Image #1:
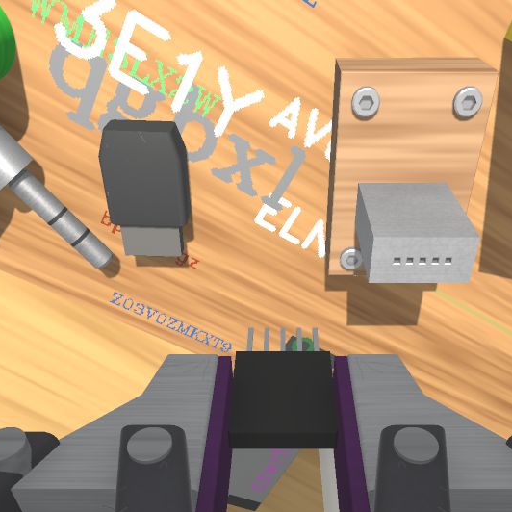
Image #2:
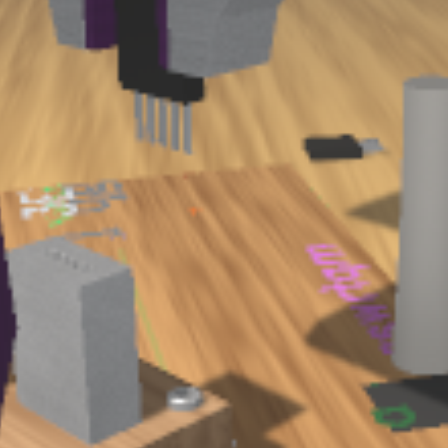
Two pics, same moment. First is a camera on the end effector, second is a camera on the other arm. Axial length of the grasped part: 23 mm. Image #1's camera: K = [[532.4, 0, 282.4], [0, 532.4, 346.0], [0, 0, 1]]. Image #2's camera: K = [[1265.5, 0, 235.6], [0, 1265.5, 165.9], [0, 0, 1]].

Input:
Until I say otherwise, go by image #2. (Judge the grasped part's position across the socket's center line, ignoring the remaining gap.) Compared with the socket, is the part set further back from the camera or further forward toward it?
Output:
Further forward
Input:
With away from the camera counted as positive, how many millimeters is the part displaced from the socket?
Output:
-23 mm
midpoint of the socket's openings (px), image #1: [422, 260]
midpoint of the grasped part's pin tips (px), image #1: [282, 329]
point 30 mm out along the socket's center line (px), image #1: [462, 358]
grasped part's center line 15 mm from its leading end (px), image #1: [282, 395]
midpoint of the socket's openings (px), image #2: [67, 259]
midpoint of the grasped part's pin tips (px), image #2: [163, 146]
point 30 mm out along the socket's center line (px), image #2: [53, 75]
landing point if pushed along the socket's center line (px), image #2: [171, 313]
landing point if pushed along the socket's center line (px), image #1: [282, 253]
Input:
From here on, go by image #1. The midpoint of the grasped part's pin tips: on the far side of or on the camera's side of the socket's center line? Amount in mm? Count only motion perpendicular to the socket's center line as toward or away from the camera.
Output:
9 mm to the camera's side
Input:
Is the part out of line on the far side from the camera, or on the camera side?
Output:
On the camera side, 9 mm.
